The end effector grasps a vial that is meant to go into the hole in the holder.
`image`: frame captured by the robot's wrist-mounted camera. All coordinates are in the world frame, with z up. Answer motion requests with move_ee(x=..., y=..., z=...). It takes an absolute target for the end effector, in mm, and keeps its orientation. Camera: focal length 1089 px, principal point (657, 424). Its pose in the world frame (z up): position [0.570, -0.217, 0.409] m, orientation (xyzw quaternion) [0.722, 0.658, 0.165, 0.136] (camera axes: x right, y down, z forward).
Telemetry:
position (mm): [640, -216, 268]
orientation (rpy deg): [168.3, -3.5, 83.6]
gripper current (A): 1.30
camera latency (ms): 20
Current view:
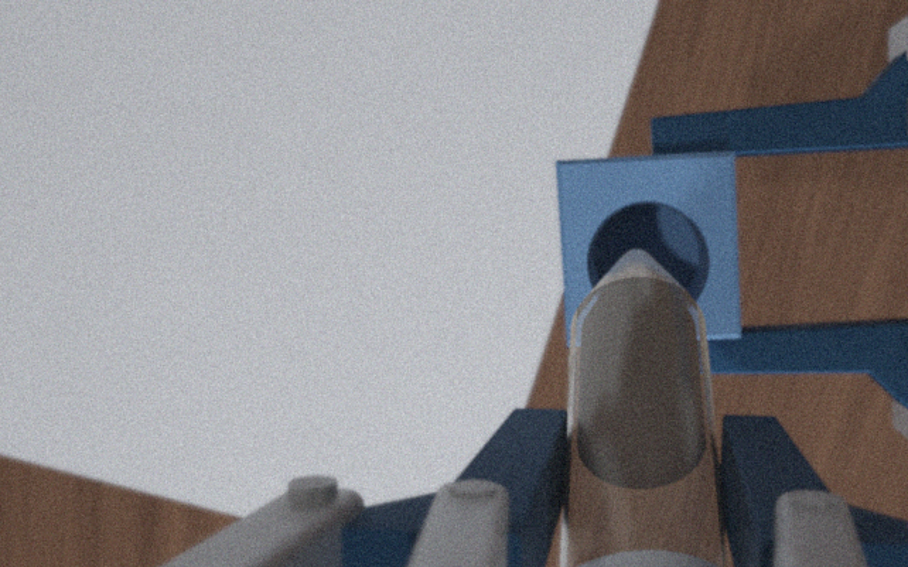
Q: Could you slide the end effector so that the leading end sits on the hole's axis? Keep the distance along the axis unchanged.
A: move_ee(x=641, y=-214, z=268)

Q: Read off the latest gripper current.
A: 1.30 A
